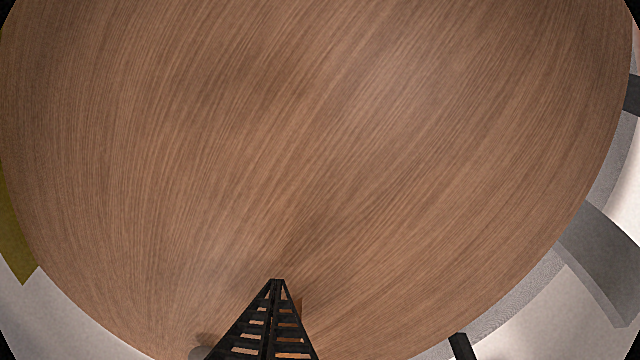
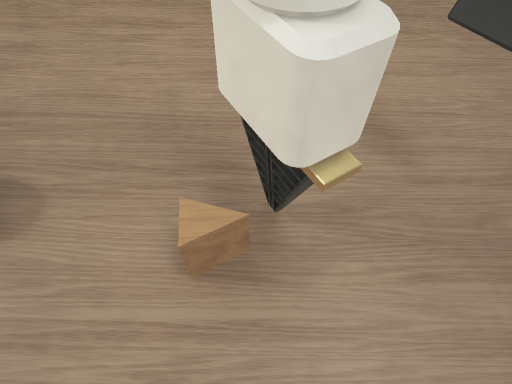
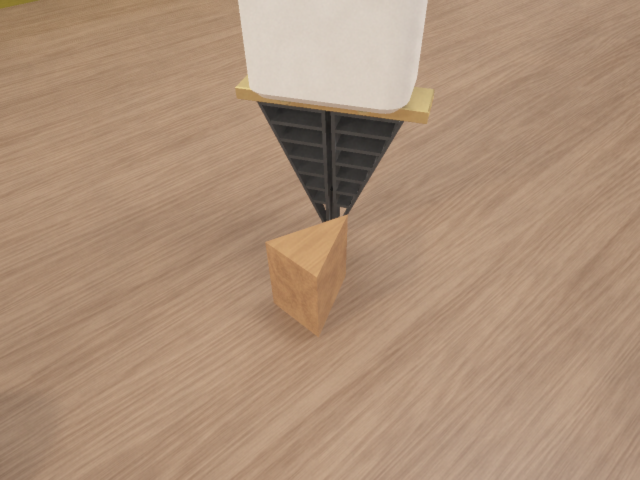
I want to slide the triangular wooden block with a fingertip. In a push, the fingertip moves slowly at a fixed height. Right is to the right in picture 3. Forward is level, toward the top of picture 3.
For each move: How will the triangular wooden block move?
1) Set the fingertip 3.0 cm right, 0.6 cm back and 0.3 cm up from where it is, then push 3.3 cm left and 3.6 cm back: It slides along with almost no turn.
